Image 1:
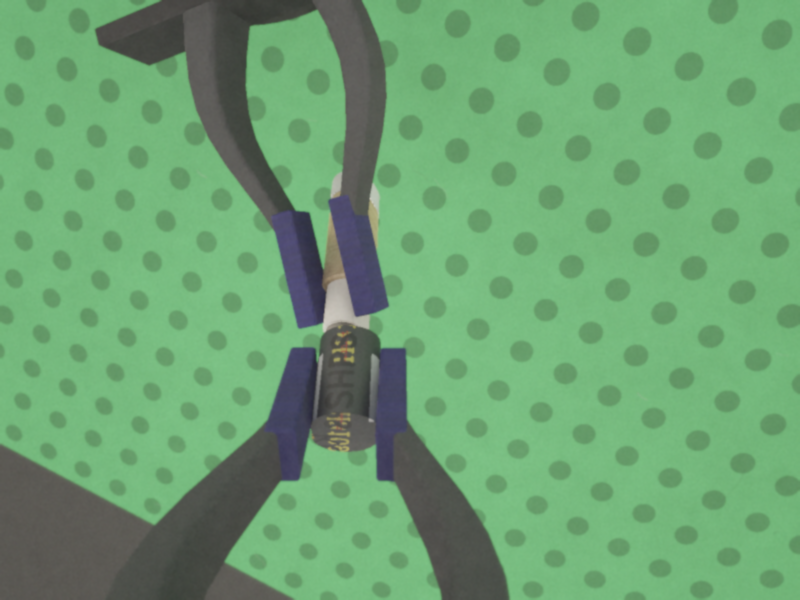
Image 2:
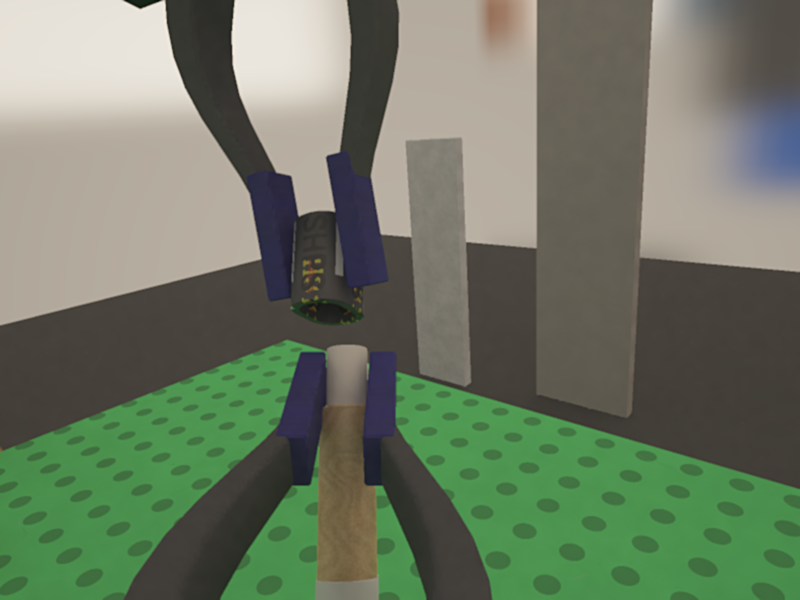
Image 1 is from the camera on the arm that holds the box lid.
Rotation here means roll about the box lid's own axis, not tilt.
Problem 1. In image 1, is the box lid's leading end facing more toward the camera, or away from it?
Away

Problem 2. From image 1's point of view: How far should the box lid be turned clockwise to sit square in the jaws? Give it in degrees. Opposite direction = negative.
-5

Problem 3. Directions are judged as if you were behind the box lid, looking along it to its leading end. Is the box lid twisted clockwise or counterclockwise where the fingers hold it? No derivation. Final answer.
Clockwise

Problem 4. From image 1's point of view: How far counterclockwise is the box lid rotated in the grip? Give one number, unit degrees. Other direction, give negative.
-5
